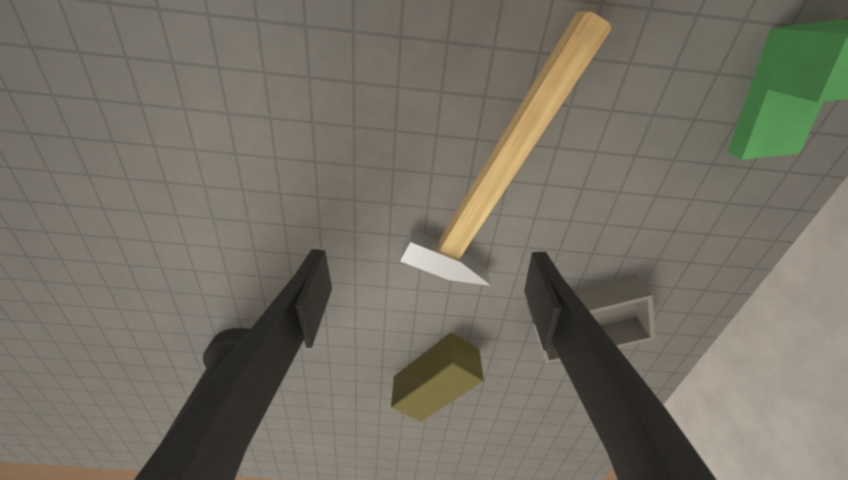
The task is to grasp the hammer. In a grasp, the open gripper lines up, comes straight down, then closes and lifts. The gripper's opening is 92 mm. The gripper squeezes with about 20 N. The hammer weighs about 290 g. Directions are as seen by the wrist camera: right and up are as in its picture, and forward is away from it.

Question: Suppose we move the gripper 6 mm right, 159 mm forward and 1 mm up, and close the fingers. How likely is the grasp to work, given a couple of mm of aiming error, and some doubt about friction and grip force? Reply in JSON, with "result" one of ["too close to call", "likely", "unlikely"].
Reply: {"result": "too close to call"}

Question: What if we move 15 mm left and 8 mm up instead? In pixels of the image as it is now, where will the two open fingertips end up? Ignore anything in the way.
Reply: (297, 251) and (495, 253)

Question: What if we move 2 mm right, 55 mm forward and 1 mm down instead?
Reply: (355, 264) and (504, 266)

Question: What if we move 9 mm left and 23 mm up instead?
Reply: (310, 219) and (508, 221)

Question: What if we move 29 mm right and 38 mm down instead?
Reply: (392, 351) and (591, 354)

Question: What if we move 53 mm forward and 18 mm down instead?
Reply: (351, 292) and (502, 294)

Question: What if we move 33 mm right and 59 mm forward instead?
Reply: (406, 261) and (553, 263)

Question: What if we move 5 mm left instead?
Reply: (317, 269) and (515, 271)

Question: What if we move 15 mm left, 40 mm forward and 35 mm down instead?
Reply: (322, 325) and (481, 327)
